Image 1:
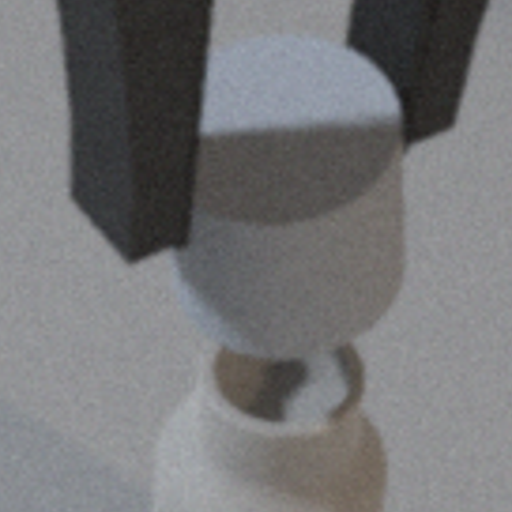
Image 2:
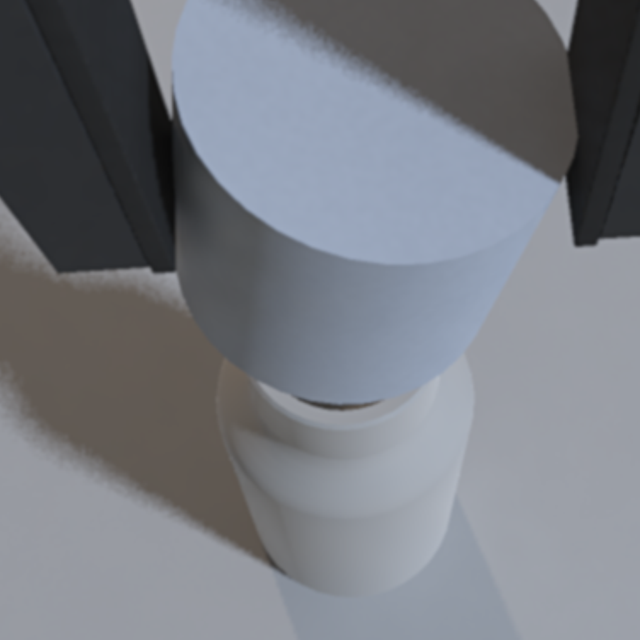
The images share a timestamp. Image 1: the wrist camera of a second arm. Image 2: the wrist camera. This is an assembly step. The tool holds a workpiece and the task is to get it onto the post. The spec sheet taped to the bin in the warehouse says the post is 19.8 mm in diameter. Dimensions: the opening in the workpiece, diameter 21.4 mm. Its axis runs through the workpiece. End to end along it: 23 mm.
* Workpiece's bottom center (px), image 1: [288, 266]
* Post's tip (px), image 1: [282, 371]
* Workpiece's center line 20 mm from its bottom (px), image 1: [278, 147]
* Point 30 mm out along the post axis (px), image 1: [301, 184]
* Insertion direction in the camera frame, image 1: [-0.03, 0.56, 0.83]
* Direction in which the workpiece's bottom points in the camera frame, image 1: [0.10, 0.49, 0.87]
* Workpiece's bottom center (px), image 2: [336, 256]
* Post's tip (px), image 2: [341, 332]
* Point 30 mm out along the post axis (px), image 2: [330, 155]
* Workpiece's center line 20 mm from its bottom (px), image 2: [375, 108]
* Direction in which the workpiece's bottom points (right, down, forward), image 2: [-0.19, 0.31, 0.93]
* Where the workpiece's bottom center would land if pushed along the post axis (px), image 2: [342, 340]
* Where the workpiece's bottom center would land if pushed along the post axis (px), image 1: [277, 366]

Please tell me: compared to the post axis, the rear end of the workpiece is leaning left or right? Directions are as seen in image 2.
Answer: Right

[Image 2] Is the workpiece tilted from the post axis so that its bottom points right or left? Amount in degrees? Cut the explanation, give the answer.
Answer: Left, 9°

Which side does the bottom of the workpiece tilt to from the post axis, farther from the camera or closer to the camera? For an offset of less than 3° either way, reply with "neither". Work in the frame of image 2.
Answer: neither

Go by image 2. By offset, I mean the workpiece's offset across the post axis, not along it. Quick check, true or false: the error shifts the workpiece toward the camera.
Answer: True

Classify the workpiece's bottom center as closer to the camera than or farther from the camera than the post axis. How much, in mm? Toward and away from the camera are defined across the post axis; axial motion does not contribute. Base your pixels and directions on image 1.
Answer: Farther, 0.7 mm
